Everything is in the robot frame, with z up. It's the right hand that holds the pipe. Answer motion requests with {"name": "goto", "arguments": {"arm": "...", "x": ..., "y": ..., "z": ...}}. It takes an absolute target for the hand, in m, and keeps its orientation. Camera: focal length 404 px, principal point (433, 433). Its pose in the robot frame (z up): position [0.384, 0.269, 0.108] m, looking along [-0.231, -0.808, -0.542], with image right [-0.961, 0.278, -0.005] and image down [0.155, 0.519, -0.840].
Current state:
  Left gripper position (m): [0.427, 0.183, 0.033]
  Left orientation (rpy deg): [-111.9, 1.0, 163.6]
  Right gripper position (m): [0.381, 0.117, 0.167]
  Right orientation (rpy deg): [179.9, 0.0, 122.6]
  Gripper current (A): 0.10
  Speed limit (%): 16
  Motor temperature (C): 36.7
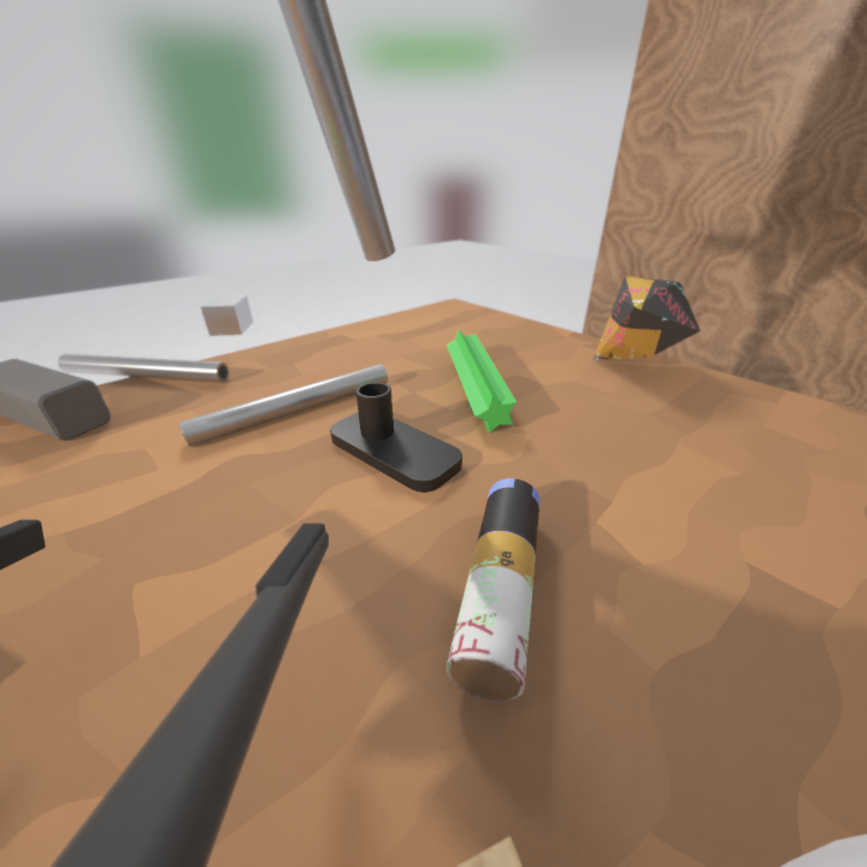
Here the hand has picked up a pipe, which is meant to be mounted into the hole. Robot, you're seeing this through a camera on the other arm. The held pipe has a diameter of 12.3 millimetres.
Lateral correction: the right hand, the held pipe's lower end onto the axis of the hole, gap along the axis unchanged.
{"name": "goto", "arguments": {"arm": "right", "x": 0.389, "y": 0.123, "z": 0.167}}
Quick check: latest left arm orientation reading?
[-111.9, 1.0, 163.6]
